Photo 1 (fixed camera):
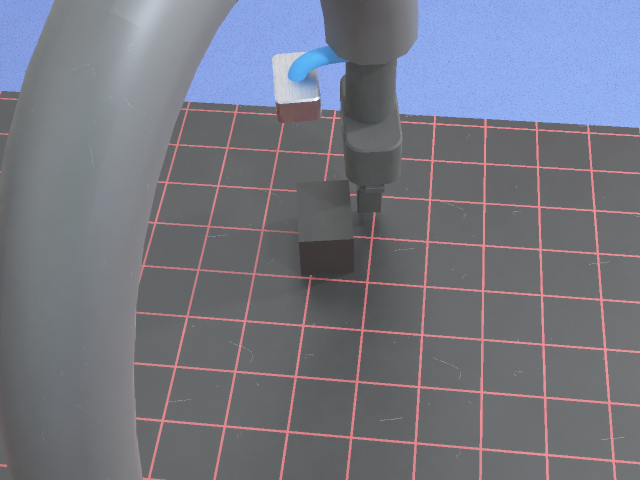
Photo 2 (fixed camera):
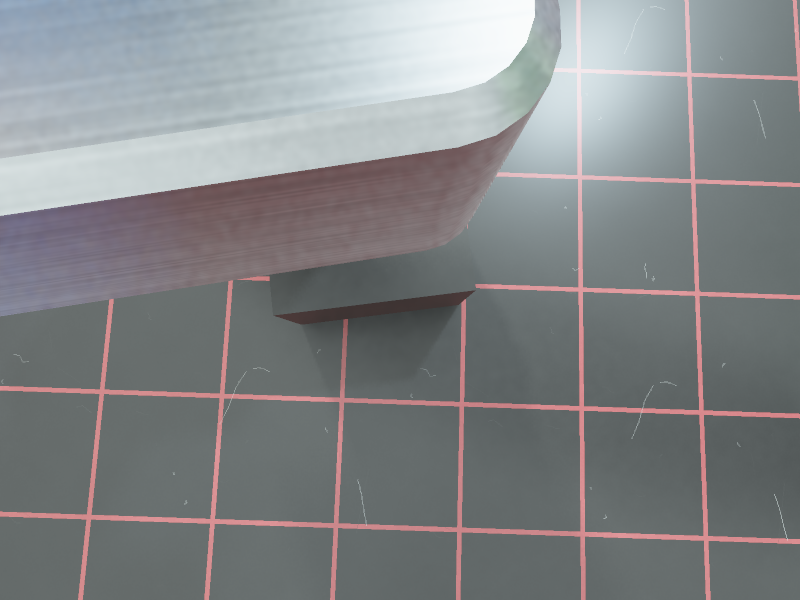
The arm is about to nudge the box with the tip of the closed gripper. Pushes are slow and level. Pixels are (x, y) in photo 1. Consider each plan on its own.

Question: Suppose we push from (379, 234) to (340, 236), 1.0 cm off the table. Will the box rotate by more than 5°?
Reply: No.

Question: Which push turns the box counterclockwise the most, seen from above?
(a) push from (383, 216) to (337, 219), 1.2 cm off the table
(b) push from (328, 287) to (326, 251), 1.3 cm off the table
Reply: (a)

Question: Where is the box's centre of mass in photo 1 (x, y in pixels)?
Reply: (325, 227)
